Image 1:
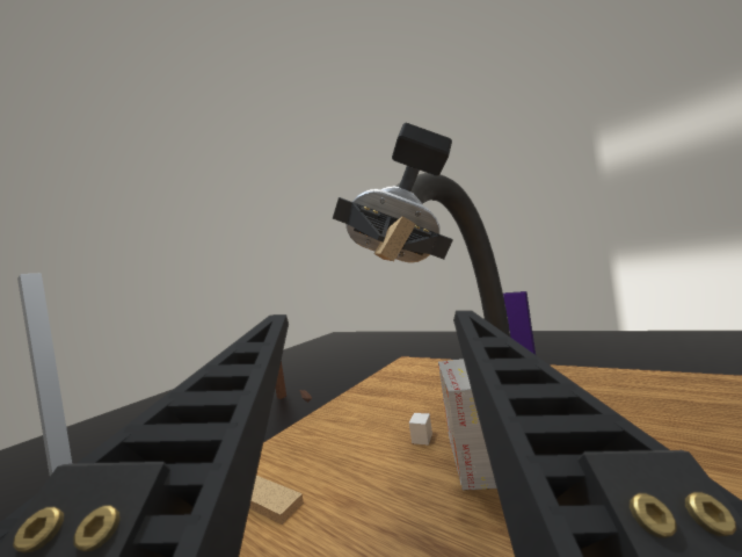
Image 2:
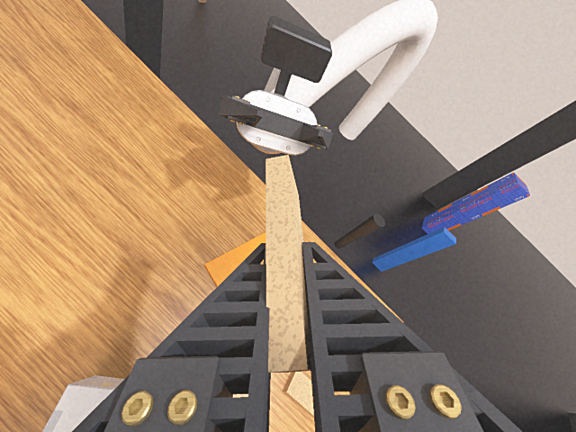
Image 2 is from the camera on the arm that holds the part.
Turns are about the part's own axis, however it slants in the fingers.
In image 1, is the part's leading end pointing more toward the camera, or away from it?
Toward
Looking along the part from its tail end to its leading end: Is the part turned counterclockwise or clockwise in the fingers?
Counterclockwise
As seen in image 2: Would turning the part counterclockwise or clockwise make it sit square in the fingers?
Clockwise
